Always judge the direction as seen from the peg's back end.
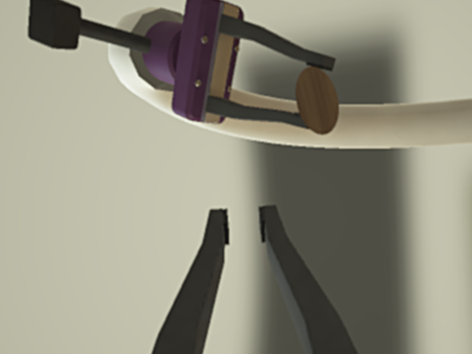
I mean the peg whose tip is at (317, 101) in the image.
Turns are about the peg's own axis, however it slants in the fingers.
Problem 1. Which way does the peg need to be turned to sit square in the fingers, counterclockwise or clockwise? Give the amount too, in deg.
29.7° counterclockwise
